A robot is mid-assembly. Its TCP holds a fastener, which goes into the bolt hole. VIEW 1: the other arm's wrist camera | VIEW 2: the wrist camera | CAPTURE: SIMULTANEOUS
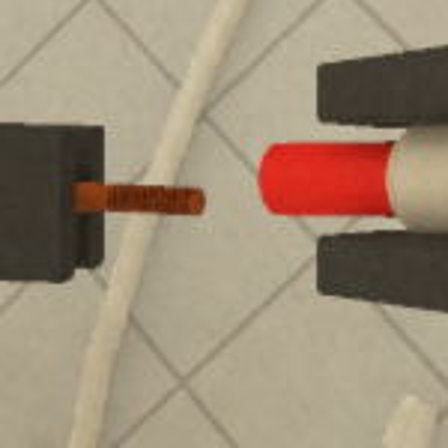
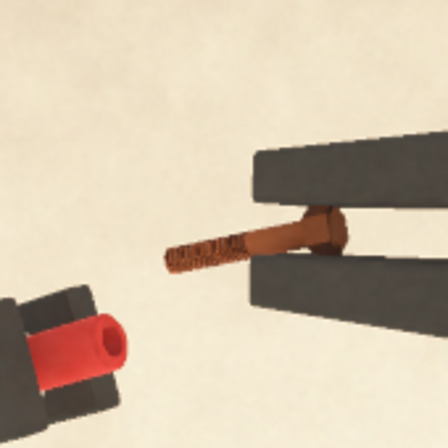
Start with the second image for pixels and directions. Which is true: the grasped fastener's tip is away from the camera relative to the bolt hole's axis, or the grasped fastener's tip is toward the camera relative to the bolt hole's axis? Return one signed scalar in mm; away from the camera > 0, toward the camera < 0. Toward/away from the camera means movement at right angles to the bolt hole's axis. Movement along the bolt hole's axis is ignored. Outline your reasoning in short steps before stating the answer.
The second image: tip at [170, 261], bolt hole at [112, 341]
The first image: tip at [199, 201], bolt hole at [273, 179]
Let g be the gap along the axis, d the offset away from the second image's camera, and s the offset downward in the second image
s ≈ -6.5 mm
In the second image it looks 8.3 mm out along the axis: 0.81 g + 0.58 d + 0.02 s = 8.3
In the first image it looks 2.3 mm across the axis (down is positive): -1.0 d - 0.05 s = 2.3
Solving: g = 11.8 mm, d = -2.0 mm
=> -2.0

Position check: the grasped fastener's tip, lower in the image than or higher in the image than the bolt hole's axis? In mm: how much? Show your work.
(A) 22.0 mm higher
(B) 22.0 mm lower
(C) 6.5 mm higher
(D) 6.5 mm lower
Tip at [170, 261], bolt hole at [112, 341]
Gap along the axis ≈ 11.7 mm
Pushed straight in, it lands at [86, 288]
Its miss has a component of 57.7 px up in the image
Scale that way ≈ 8.87 px/mm
Offset = 57.7 / 8.87 = 6.5 mm
=> C

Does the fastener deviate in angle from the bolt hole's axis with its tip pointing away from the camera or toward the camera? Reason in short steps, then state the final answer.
If it were straight, the fastener would be seen about 58° from end-on
It's seen about 60° from end-on
Its tail end leans 60 - 58 = 2° away from the camera, so its tip points toward the camera
=> toward
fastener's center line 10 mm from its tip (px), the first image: [112, 197]
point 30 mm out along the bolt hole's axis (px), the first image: [15, 179]
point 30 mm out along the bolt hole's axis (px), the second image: [347, 272]
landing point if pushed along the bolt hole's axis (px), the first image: [304, 202]
